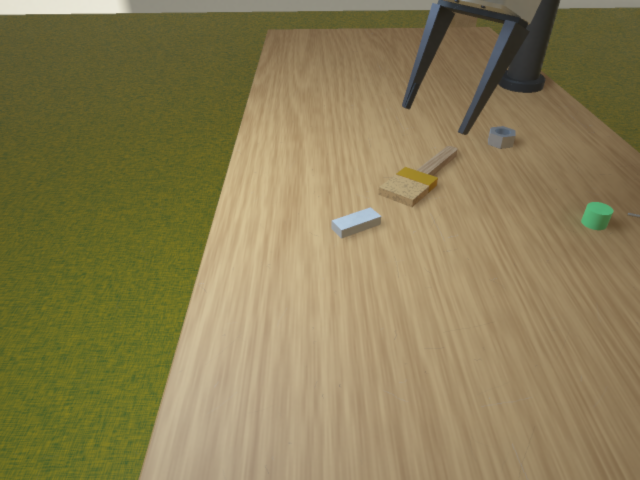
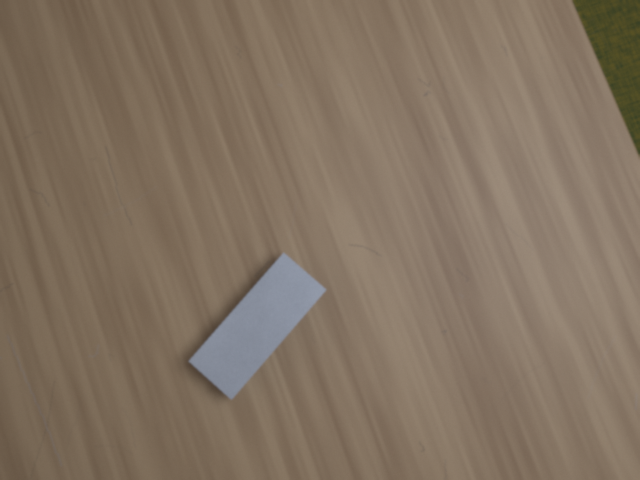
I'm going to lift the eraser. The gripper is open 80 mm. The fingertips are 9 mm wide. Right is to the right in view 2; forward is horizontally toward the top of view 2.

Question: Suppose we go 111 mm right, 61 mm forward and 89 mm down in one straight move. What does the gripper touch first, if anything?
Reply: Nothing
